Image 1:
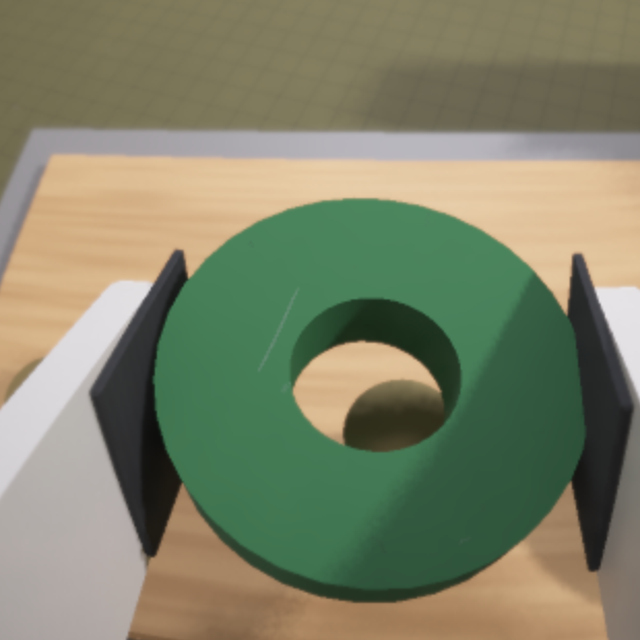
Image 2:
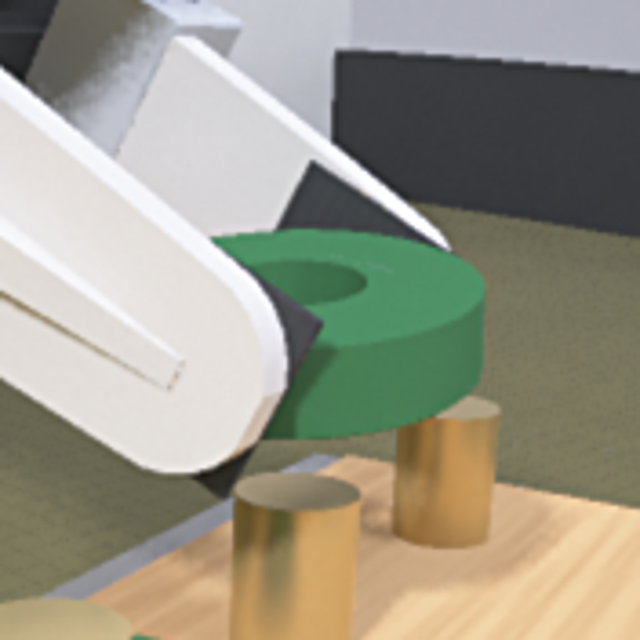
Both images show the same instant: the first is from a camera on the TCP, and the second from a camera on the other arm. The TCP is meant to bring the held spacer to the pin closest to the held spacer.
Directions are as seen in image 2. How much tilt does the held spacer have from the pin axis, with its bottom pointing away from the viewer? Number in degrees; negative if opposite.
8
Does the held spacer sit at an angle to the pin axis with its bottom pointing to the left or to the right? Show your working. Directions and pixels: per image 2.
Bottom at [294, 365]
10 mm back along its center line: [292, 273]
If it were straight, that would be at [299, 270]
The difference has a component of 6.0 px to the left
At about 9.86 px/mm, that's 6.0 / 9.86 = 0.6 mm
Its upper end leans asin(0.6 / 10) = 3° that way, so its bottom points to the right
=> right
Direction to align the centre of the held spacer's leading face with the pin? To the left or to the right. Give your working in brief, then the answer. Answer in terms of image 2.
Bottom at [294, 365], pin at [297, 490]
Gap along the axis ≈ 12.4 mm
Pushed straight on, it lands at [289, 480]
Its miss has a component of 9.1 px to the left
Scale that way ≈ 9.56 px/mm
Offset = 9.1 / 9.56 = 1.0 mm
=> right
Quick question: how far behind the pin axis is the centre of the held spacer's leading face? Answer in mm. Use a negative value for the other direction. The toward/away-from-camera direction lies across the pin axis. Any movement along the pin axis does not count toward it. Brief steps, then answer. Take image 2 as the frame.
Image 2: bottom at [294, 365], pin at [297, 490]
Image 1: bottom at [367, 409], pin at [401, 431]
Let g be the gap along the axis, d the offset away from image 2's camera, and s the offset to the right in image 2
s ≈ -1.0 mm
In image 2 it looks 12.9 mm out along the axis: 0.95 g + 0.3 d = 12.9
In image 1 it looks -3.0 mm across the axis (right is positive): -0.95 d - 0.31 s = -3.0
Solving: g = 12.5 mm, d = 3.5 mm
=> 3.5
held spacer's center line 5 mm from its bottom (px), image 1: [372, 389]
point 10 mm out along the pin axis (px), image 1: [397, 397]
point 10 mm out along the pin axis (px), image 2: [302, 397]
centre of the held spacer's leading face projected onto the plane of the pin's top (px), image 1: [376, 449]
